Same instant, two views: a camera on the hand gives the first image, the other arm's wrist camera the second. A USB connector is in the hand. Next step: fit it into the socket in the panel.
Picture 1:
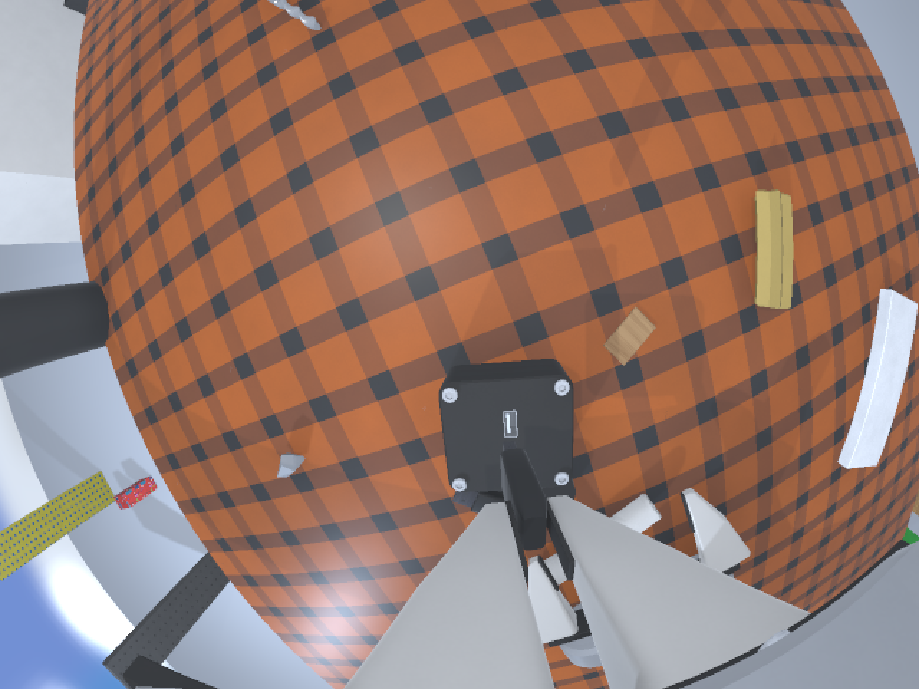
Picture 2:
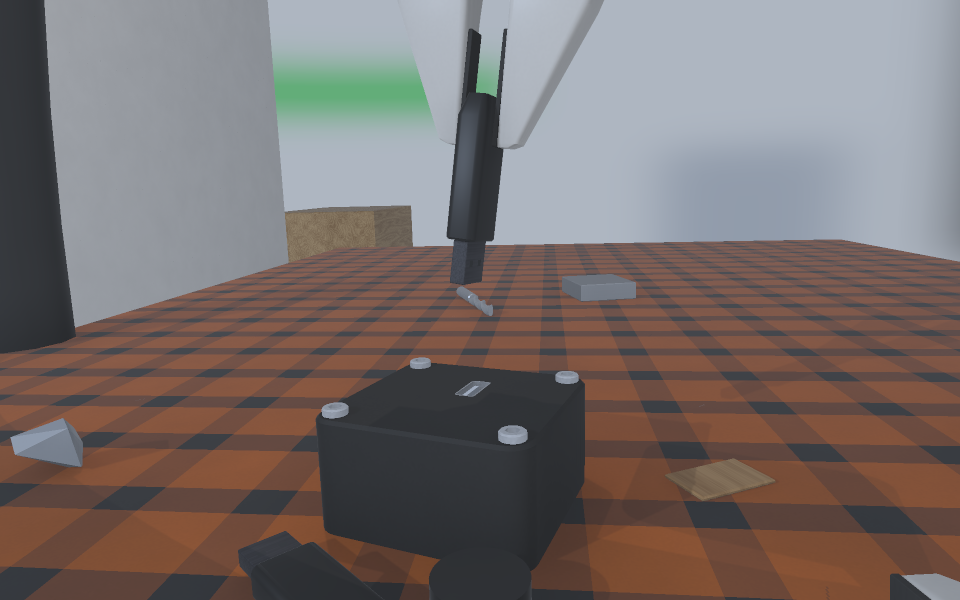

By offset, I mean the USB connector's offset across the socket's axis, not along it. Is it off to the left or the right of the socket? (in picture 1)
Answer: left
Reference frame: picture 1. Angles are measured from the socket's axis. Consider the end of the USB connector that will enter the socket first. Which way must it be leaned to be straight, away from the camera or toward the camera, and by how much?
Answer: Toward the camera, 4°
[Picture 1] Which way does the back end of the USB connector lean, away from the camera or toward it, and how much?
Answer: Toward the camera, 4 degrees.
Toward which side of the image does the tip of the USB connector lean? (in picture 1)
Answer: Left
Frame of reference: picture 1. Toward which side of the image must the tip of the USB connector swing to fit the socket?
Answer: Right
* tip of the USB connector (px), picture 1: (508, 455)
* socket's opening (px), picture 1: (510, 424)
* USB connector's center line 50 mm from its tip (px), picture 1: (534, 532)
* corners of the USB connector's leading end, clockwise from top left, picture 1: (502, 441), (514, 440), (515, 469), (503, 470)
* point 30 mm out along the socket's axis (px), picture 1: (512, 455)
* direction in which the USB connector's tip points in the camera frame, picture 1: [-0.01, -0.10, 0.99]
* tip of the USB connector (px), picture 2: (466, 282)
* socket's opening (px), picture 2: (473, 388)
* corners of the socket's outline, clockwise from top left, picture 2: (455, 394), (473, 381), (490, 382), (472, 396)
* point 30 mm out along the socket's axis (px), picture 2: (470, 285)
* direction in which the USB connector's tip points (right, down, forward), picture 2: [-0.10, 0.98, 0.16]
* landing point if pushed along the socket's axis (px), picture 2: (469, 387)
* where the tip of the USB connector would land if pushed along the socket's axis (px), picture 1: (507, 423)
